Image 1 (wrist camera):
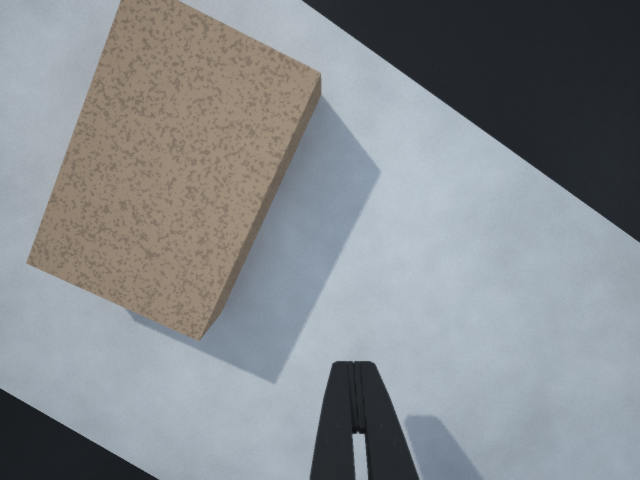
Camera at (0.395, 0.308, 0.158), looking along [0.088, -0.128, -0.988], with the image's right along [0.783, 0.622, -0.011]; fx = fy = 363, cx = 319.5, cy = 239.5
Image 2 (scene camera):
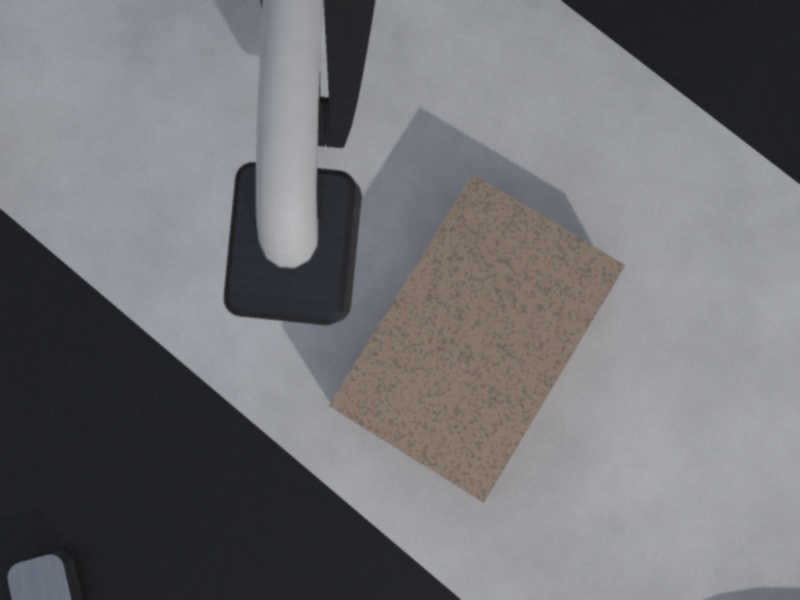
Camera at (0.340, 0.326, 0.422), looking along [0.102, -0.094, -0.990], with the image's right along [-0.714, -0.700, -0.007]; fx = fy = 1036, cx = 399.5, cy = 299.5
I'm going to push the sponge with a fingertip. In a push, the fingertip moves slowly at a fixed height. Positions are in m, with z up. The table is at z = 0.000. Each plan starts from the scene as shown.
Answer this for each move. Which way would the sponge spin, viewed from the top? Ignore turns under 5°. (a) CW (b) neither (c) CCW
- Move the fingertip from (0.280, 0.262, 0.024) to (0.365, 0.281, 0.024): b
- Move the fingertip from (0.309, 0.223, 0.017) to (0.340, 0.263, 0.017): c
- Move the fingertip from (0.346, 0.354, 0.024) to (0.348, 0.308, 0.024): b
